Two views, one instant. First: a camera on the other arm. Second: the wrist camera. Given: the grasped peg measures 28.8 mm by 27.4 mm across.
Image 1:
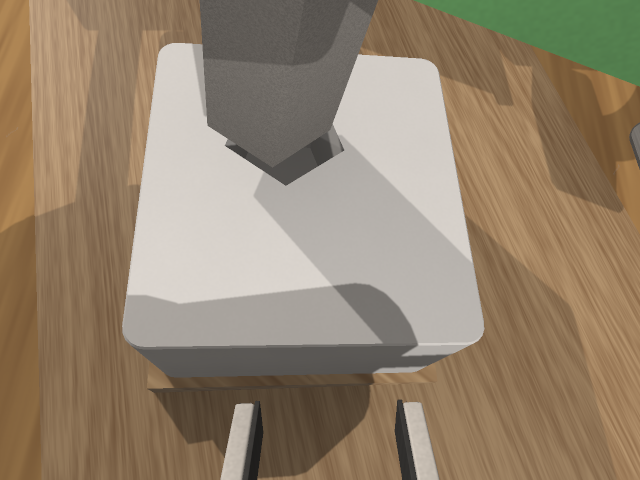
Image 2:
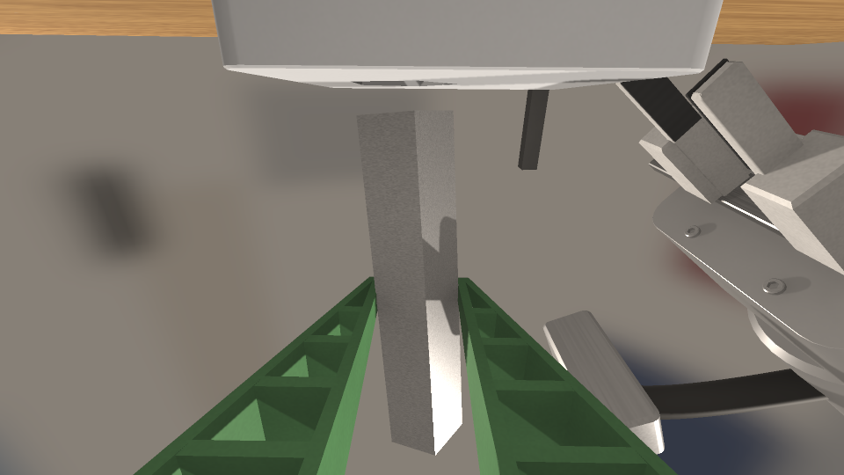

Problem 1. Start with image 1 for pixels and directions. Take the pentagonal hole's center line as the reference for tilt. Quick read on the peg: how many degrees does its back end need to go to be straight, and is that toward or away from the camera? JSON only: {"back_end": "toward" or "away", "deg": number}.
{"back_end": "away", "deg": 4}
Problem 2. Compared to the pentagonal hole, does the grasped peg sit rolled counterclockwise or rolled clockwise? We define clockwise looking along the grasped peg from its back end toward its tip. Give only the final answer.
counterclockwise
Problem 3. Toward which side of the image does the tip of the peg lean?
Left
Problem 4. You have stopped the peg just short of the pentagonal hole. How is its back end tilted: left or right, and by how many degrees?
Right, 4°
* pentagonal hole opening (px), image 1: (285, 132)
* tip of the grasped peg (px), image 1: (269, 110)
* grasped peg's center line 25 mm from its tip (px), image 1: (280, 32)
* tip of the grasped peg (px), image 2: (403, 113)
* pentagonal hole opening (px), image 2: (401, 83)
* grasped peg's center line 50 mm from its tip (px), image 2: (413, 266)
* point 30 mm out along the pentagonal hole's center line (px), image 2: (402, 188)
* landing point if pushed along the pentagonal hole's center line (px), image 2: (402, 84)
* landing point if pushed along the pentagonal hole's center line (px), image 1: (268, 131)
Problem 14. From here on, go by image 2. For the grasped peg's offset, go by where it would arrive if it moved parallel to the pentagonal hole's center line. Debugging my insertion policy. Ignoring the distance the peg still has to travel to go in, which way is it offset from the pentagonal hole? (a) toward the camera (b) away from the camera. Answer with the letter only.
b
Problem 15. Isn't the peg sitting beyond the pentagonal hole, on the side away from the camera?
Yes
